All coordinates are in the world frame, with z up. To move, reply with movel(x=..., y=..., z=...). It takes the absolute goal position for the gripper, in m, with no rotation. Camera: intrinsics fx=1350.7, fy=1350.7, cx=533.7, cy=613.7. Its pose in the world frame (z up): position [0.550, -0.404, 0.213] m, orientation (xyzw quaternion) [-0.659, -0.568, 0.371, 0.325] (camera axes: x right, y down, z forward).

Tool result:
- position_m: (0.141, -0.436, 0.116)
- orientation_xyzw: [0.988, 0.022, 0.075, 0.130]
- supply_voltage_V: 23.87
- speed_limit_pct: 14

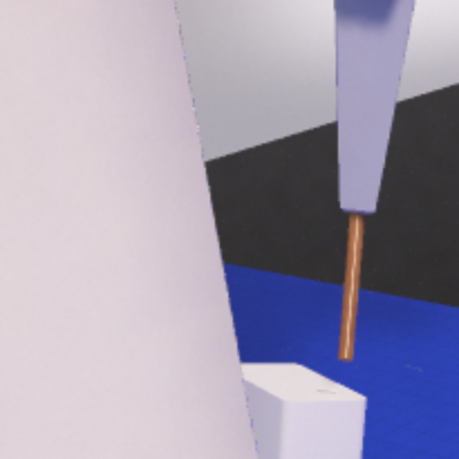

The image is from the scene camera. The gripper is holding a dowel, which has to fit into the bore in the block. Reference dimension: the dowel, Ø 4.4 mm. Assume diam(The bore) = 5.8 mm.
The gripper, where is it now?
(0.141, -0.436, 0.116)
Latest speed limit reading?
14%
